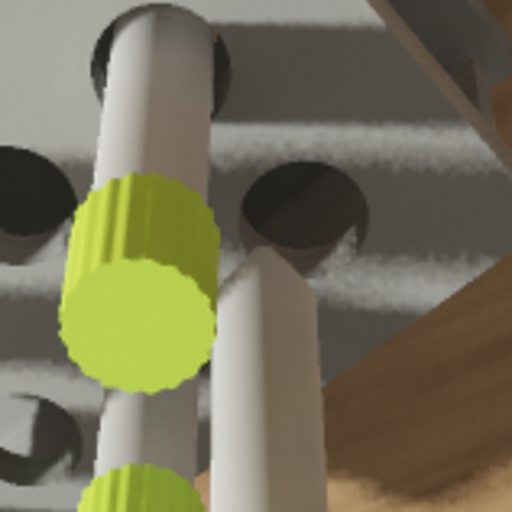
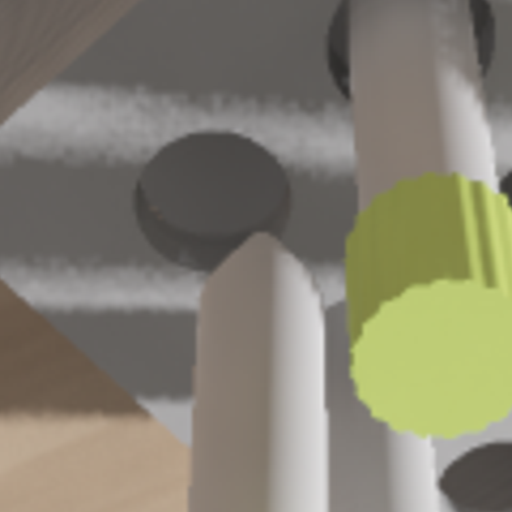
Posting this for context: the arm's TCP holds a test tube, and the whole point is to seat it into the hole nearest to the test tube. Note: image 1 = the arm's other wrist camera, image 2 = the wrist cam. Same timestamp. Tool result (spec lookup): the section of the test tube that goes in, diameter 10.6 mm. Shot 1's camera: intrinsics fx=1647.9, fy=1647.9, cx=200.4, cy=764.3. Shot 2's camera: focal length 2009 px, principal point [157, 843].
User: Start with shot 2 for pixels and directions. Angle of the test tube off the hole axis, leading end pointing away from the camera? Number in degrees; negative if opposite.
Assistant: 1
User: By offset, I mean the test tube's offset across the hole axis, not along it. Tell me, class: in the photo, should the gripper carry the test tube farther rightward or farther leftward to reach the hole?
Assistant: It should carry it farther leftward.
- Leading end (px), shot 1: [263, 256]
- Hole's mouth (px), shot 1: [303, 221]
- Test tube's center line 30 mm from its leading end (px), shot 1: [267, 436]
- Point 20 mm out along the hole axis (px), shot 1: [306, 328]
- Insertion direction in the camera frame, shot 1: [0.03, -0.75, 0.66]
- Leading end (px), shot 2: [261, 245]
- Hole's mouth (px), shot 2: [213, 203]
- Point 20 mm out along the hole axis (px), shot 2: [210, 335]
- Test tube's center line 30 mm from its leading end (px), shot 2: [258, 458]
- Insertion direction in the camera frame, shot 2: [0.03, -0.75, 0.66]
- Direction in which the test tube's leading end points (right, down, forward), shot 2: [0.04, -0.74, 0.67]
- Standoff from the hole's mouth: 7 mm
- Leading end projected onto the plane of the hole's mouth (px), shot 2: [261, 203]
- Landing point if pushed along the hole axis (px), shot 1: [263, 222]
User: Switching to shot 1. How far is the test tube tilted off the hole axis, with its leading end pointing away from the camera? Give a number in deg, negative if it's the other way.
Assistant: -1
